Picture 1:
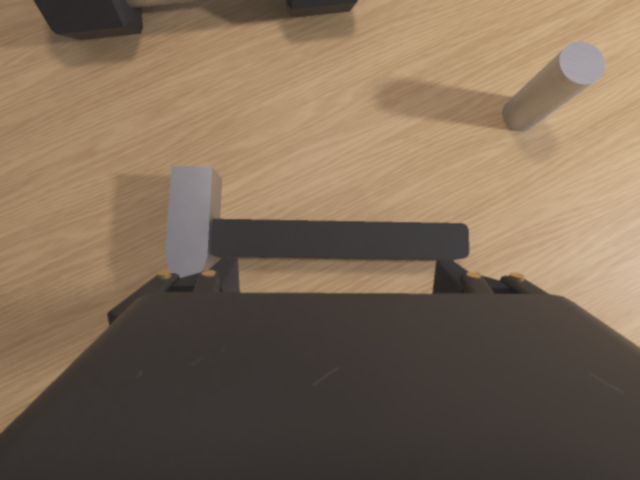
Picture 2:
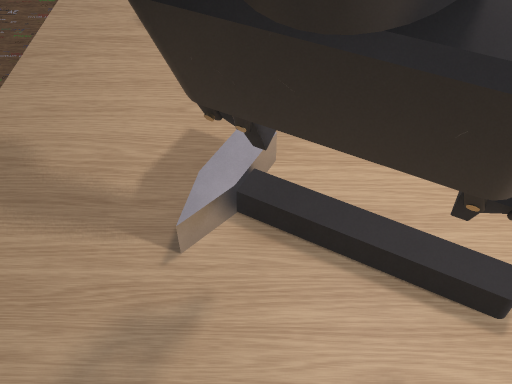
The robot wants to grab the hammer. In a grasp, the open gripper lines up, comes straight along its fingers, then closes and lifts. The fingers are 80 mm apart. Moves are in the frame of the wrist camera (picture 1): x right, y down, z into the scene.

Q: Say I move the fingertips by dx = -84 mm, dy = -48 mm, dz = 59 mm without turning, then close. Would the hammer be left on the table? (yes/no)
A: yes

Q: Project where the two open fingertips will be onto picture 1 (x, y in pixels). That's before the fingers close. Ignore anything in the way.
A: (116, 184) and (256, 186)

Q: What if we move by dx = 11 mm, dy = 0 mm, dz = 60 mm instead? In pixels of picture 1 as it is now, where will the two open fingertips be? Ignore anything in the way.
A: (281, 267) and (419, 268)

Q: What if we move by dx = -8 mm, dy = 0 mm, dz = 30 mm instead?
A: (235, 272) and (397, 273)

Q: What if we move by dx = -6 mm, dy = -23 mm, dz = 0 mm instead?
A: (225, 222) and (419, 224)

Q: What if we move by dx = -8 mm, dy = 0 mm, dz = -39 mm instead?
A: (181, 293) and (446, 295)
